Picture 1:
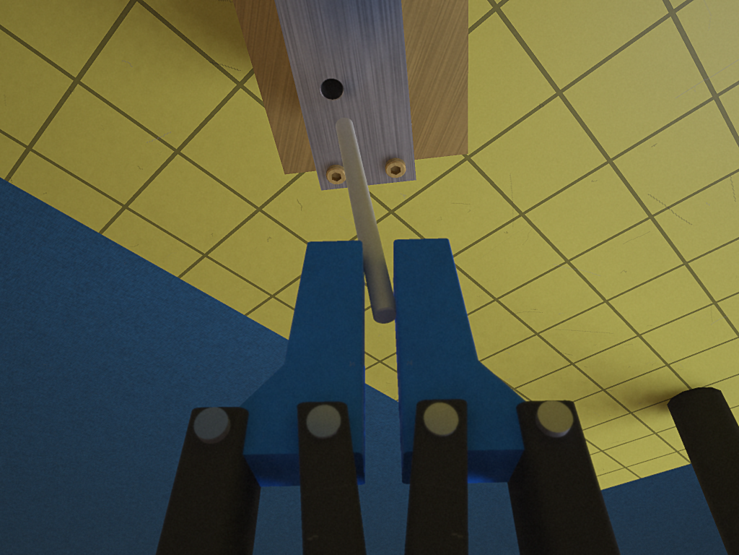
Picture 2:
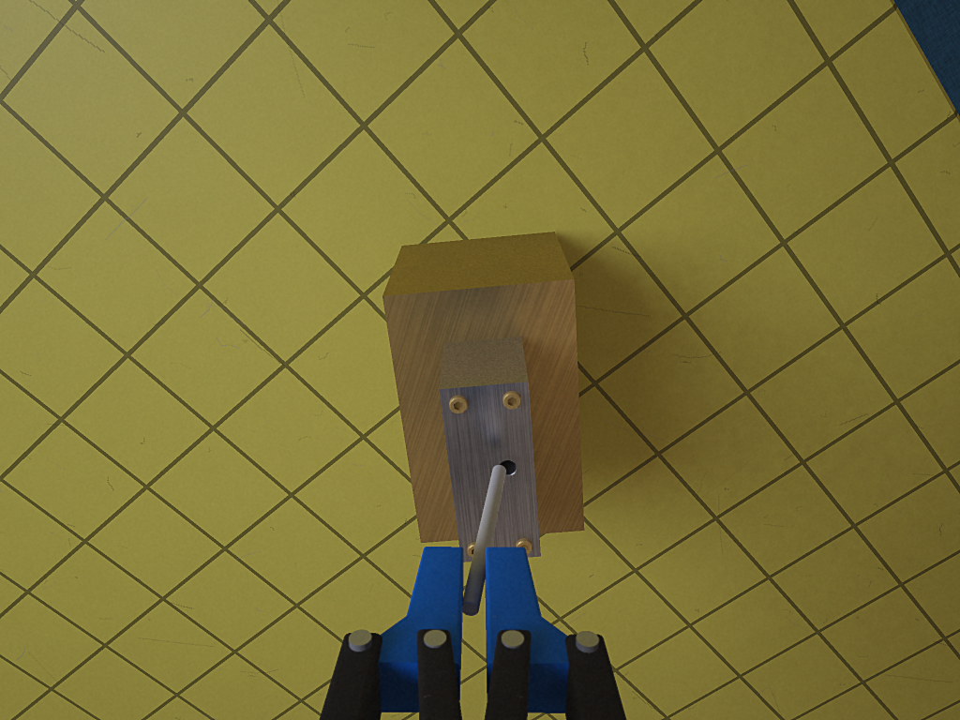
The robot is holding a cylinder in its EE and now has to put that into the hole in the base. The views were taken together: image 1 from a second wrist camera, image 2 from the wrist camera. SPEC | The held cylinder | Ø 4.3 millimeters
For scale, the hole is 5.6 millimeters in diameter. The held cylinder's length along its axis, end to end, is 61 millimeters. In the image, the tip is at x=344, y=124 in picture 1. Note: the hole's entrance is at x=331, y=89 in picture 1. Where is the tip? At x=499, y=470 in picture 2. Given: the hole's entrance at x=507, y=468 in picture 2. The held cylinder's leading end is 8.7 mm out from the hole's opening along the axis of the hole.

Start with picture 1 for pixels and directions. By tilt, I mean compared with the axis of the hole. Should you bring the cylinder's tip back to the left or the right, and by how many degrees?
The right, 8°
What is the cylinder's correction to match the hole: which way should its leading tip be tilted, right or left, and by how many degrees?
Right, 8 degrees
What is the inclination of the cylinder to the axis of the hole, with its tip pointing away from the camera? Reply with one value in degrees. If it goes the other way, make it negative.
1
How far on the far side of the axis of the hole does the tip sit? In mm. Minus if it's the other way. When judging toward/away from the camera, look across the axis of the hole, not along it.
4.3
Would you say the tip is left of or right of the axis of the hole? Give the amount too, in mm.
right, 3.6 mm
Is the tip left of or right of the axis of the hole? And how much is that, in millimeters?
right, 3.6 mm
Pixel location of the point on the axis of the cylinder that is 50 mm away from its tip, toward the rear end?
x=375, y=271
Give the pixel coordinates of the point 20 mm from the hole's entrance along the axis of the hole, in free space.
x=328, y=134
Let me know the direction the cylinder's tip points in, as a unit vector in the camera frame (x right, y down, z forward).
[-0.15, -0.72, 0.67]
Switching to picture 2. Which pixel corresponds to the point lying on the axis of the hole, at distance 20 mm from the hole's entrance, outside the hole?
x=510, y=504
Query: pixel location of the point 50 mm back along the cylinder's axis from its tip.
x=476, y=578
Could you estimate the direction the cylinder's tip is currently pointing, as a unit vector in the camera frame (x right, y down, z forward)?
[0.14, -0.40, 0.91]
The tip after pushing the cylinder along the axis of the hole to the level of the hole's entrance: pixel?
x=498, y=455
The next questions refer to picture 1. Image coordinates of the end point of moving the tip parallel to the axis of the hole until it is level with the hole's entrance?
x=345, y=106
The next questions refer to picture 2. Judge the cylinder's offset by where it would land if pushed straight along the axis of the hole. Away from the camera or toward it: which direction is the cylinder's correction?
Away from the camera.
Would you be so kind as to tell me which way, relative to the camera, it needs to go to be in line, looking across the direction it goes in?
Away from the camera
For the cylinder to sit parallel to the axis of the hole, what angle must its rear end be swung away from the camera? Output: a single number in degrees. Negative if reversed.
1
